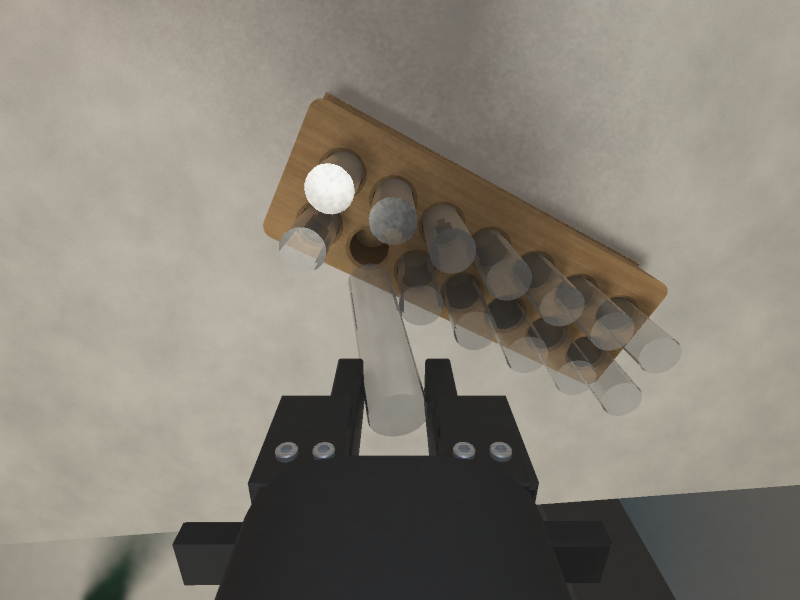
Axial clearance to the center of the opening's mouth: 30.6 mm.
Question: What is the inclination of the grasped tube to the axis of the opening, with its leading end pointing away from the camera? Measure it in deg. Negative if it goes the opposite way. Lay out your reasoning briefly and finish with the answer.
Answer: Leading end at (369, 281)
50 mm back along its center line: (385, 354)
If it were straight, that would be at (361, 333)
The difference has a component of 19.8 px away from the camera
At about 2.45 px/mm, that's 19.8 / 2.45 = 8.1 mm
Its rear end leans asin(8.1 / 50) = 9° that way, so its leading end points toward the camera
Final answer: -9

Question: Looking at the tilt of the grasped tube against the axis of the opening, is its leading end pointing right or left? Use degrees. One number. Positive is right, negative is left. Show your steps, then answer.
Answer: Leading end at (369, 281)
50 mm back along its center line: (385, 354)
If it were straight, that would be at (361, 333)
The difference has a component of 27.3 px right
At about 2.8 px/mm, that's 27.3 / 2.8 = 9.8 mm
Its rear end leans asin(9.8 / 50) = 11° that way, so its leading end points left
Final answer: -11

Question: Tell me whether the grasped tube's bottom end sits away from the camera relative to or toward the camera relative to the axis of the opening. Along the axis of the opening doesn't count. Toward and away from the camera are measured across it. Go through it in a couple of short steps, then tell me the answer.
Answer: Leading end at (369, 281), opening at (369, 248)
Gap along the axis ≈ 30.6 mm
Pushed straight in, it lands at (372, 259)
Its miss has a component of 10.3 px away from the camera
Scale that way ≈ 1.85 px/mm
Offset = 10.3 / 1.85 = 5.6 mm
Final answer: Away

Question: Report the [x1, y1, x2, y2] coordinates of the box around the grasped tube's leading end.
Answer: [350, 264, 388, 296]

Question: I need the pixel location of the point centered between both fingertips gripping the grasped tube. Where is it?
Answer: (394, 380)

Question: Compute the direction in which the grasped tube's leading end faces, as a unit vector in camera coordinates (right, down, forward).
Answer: [-0.17, -0.57, 0.80]

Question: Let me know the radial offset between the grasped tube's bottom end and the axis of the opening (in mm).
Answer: 6.2 mm
